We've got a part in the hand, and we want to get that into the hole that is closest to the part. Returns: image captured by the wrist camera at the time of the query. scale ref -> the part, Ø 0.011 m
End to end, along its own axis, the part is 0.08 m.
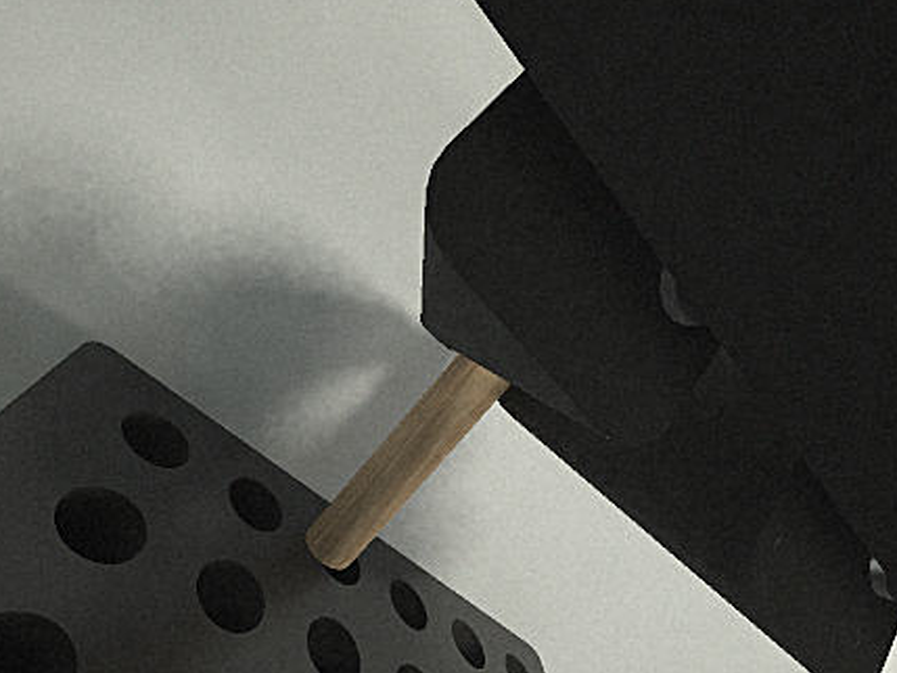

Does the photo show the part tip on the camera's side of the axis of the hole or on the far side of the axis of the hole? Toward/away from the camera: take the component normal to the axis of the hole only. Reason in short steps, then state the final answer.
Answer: Leading end at (329,546), hole at (338,558)
Gap along the axis ≈ 1.0 mm
Pushed straight in, it lands at (326,549)
Its miss has a component of 4.8 px towards the camera
Scale that way ≈ 2.78 px/mm
Offset = 4.8 / 2.78 = 1.7 mm
Answer: Camera's side
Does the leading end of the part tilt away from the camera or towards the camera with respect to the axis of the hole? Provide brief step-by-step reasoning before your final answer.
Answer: Leading end at (329,546)
30 mm back along its center line: (422,440)
If it were straight, that would be at (440,453)
The difference has a component of 3.9 px towards the camera
At about 1.55 px/mm, that's 3.9 / 1.55 = 2.5 mm
Its rear end leans asin(2.5 / 30) = 5° that way, so its leading end points away from the camera
Answer: Away
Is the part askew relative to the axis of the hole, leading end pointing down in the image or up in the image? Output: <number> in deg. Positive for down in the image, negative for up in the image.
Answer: 8
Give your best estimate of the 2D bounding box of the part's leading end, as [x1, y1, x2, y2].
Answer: [306, 524, 352, 569]
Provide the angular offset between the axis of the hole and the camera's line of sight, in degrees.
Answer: 59°
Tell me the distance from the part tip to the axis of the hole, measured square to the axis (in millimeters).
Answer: 3.5 mm
